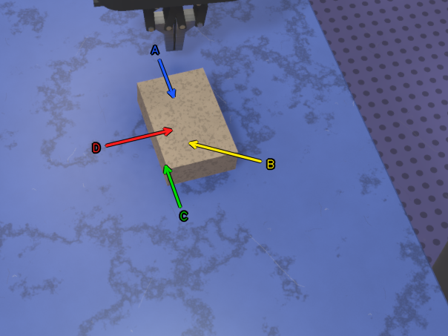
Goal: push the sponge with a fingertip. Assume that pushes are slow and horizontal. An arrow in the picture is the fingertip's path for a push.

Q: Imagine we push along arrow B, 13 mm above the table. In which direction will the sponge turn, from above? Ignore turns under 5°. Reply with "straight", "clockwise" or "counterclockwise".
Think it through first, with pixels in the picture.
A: The push goes from [260, 161] to [190, 143].
In the picture, it goes mostly left.
The center of mass is at [185, 125].
The push's line passes below the center of mass.
Pushing left, below the center of mass, turns it clockwise.
Answer: clockwise
